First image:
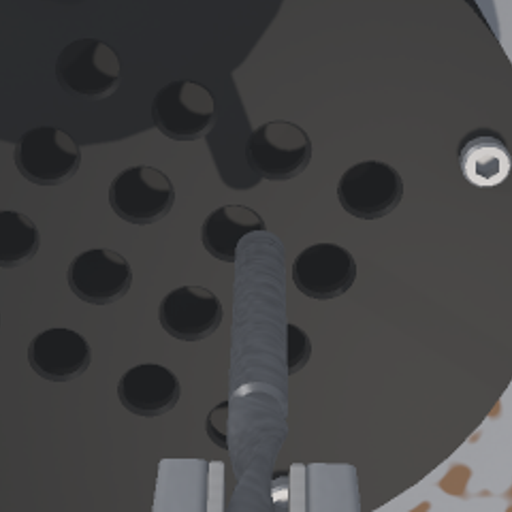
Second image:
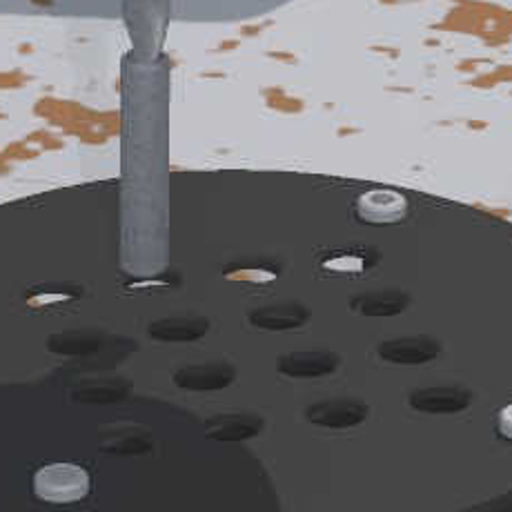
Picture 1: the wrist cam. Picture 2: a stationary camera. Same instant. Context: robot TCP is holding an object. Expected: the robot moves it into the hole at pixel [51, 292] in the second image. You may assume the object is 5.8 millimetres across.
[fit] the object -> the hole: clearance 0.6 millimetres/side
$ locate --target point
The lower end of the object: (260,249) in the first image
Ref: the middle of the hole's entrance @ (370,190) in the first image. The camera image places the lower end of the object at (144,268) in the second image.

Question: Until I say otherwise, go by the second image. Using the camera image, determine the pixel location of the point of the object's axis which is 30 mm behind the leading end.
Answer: (145,46)
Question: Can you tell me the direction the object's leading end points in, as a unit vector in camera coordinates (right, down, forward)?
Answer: [0.00, 0.89, 0.45]
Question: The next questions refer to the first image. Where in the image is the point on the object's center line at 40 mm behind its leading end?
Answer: (256,498)
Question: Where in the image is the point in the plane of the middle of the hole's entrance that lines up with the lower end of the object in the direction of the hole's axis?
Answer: (257,215)
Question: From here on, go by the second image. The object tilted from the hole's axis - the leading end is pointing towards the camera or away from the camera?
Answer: away
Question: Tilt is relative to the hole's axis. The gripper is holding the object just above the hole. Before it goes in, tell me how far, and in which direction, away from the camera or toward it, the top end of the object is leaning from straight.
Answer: 3 degrees, toward the camera
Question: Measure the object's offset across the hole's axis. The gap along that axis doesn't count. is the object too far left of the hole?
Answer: no
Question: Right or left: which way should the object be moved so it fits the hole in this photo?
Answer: left
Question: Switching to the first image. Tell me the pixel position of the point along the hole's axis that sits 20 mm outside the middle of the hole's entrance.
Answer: (395,285)
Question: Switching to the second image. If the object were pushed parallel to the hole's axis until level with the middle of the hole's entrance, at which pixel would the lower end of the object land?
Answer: (144,324)
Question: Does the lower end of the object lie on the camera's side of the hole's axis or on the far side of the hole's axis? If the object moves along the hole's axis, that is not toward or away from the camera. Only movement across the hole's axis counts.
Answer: camera's side
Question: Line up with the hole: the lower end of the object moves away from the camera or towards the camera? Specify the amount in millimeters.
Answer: away, 8.8 mm
